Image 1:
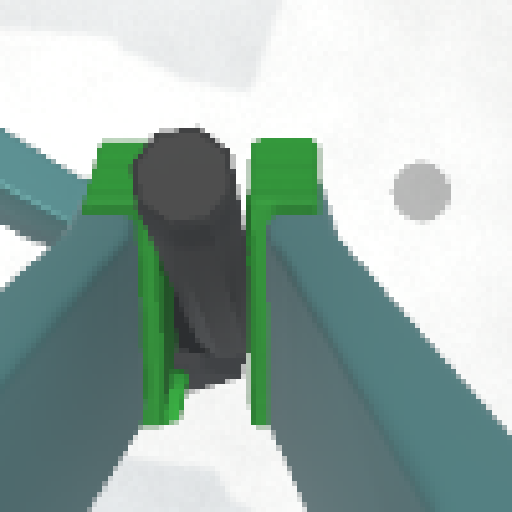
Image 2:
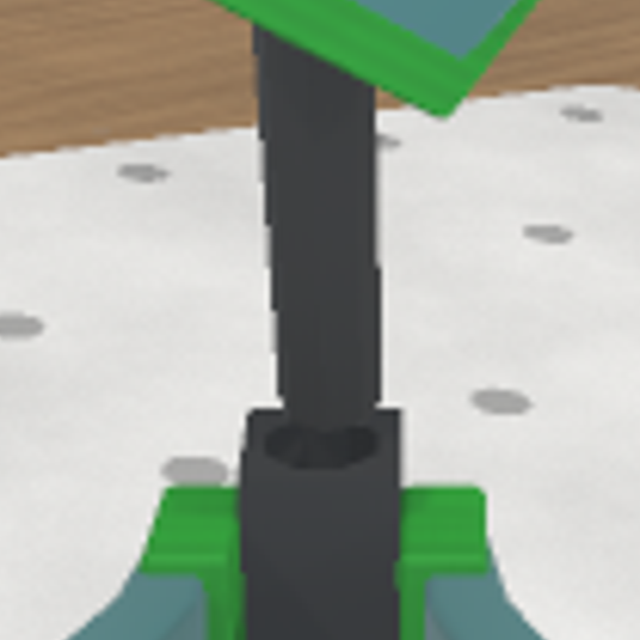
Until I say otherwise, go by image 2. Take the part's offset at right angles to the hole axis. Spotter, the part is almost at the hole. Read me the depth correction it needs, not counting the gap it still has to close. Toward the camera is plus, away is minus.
+2.9 mm

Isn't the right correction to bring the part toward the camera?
Yes

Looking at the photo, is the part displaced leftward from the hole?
No

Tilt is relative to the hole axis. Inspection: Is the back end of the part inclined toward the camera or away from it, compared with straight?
The back end is inclined 15° toward the camera.
